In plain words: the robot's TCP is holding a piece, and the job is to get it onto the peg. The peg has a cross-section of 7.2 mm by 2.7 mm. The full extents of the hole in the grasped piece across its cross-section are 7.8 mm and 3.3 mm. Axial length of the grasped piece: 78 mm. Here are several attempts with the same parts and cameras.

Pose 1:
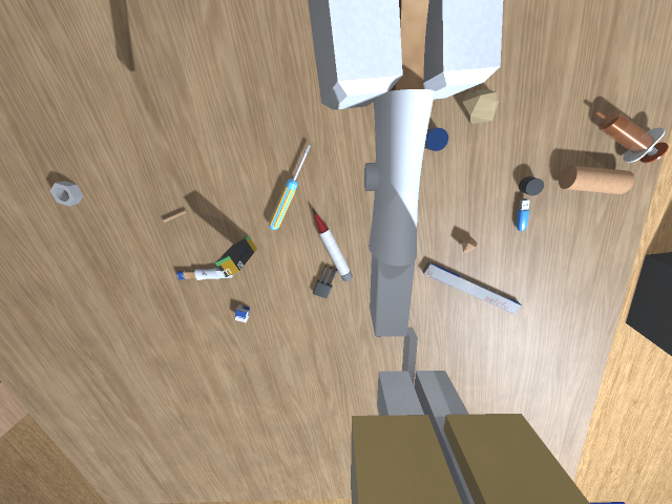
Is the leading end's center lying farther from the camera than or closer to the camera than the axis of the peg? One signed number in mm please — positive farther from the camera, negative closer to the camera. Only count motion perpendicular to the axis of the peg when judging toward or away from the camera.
-27
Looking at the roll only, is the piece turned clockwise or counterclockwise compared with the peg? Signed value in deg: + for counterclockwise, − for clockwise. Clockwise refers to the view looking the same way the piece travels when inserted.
-1
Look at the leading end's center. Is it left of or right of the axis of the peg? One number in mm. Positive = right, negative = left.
-7

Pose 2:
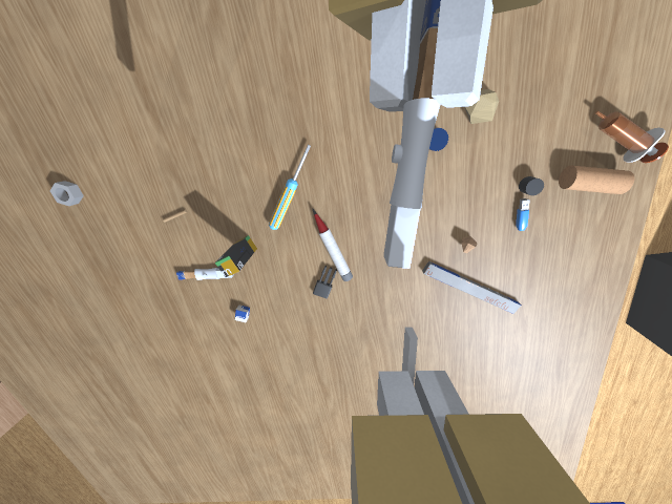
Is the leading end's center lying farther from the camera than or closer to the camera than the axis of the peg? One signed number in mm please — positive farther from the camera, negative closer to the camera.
5
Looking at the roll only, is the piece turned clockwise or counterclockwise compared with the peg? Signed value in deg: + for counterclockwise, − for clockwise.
-3
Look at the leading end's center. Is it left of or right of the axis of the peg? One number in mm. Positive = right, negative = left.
-7

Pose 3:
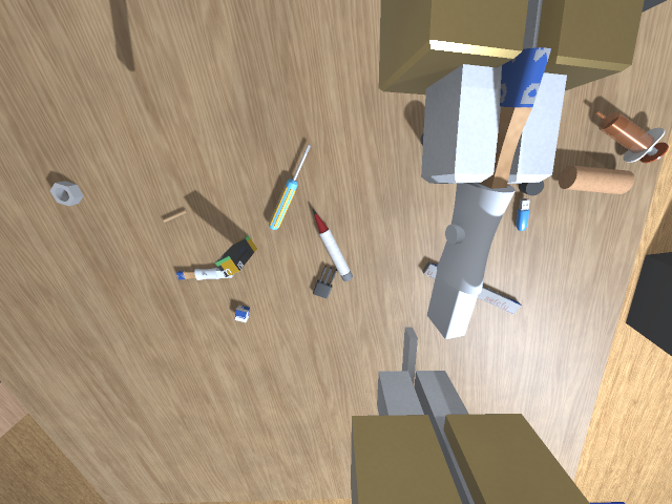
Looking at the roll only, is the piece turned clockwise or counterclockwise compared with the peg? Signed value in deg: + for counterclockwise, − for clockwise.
14
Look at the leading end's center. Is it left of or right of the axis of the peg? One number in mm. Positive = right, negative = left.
11
